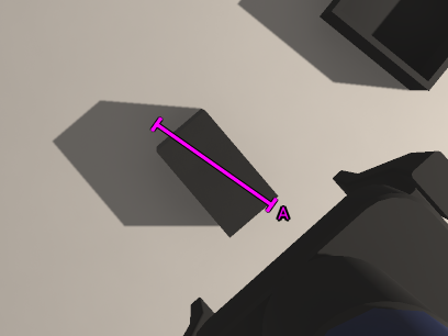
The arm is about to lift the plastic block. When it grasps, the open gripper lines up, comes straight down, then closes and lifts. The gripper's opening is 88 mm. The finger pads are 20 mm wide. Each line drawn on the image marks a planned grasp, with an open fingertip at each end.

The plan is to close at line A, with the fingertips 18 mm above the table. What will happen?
It's held firmly, and lifts cleanly.
